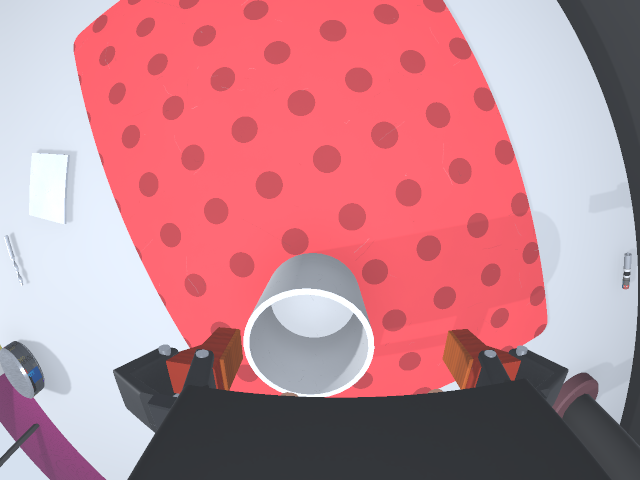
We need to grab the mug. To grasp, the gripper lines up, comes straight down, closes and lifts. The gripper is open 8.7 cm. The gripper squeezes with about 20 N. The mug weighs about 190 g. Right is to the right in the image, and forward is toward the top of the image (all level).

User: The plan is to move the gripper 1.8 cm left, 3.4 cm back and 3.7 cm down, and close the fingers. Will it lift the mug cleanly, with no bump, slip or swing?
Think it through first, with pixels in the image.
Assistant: Open fingertips: (233, 358) and (383, 363)
Their height above the table: 8.2 cm
Way in: clear.
Between the pads: nothing. They close 0.5 cm short of it.
Answer: No

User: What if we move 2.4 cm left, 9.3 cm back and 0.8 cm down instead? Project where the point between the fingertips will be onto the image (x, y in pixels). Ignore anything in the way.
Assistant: (298, 465)

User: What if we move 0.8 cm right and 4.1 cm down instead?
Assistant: (356, 308)

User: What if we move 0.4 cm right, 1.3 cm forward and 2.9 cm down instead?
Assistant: (350, 293)

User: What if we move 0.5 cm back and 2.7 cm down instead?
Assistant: (342, 329)
